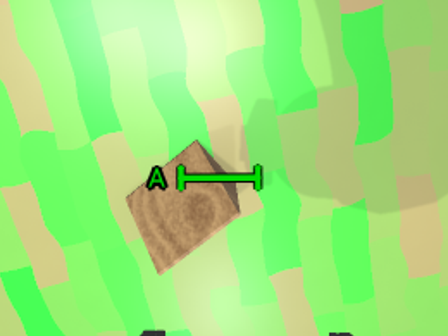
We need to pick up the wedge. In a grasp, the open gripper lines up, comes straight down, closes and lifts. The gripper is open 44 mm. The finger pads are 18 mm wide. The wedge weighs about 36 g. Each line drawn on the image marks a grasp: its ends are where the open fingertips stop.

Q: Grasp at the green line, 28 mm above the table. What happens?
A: It slips out as the fingers close.
